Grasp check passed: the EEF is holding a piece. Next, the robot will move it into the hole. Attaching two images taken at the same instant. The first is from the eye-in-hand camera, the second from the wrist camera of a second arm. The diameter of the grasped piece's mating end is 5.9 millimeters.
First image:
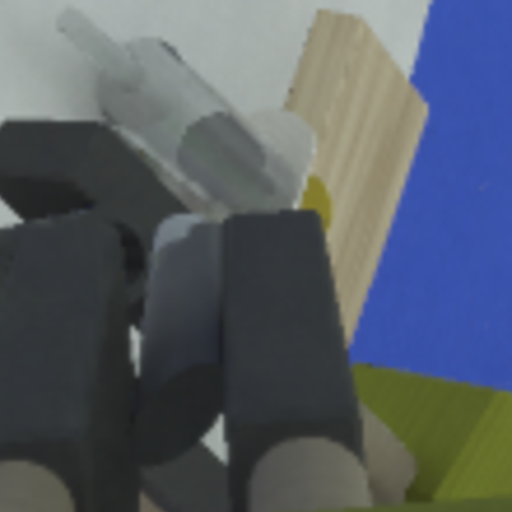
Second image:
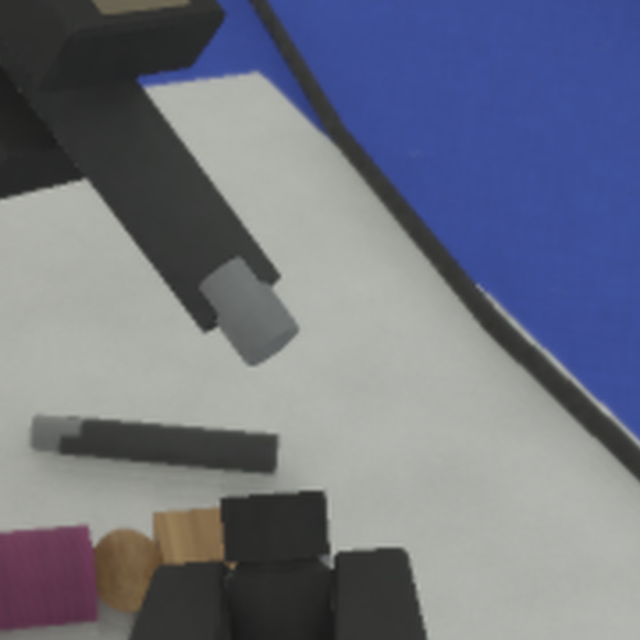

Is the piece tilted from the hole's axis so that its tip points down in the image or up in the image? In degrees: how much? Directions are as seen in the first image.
16° up

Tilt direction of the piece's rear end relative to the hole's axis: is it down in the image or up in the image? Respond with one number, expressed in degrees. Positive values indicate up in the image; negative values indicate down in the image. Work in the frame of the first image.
-16

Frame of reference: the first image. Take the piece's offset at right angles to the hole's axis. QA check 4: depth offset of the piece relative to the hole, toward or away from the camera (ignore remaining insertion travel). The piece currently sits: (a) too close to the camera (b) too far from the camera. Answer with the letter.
b

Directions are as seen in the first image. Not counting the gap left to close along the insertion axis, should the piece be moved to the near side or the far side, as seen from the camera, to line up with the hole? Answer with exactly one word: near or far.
near

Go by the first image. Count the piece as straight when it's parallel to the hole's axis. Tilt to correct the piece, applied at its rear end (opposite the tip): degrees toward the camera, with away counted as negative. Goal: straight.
-29°

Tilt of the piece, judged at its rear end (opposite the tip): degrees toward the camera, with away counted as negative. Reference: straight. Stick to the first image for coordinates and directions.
29°
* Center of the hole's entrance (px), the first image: (112, 256)
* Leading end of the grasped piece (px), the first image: (187, 244)
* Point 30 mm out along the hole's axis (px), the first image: (262, 234)
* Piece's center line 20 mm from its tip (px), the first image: (183, 319)
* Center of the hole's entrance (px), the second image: (272, 493)
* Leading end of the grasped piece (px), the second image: (274, 347)
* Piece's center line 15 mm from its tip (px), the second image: (174, 213)
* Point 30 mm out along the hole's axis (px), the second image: (246, 154)
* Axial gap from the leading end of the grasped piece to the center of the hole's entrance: 12.9 mm
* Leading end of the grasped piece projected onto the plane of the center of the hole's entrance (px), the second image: (285, 492)
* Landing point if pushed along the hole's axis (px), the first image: (127, 253)
